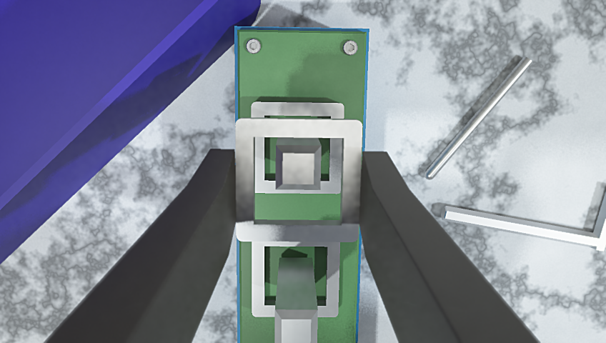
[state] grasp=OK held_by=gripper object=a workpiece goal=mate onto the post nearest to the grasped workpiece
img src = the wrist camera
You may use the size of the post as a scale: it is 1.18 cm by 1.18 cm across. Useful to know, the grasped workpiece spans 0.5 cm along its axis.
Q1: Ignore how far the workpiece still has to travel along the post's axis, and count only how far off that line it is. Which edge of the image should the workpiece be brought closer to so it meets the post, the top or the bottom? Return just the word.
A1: top
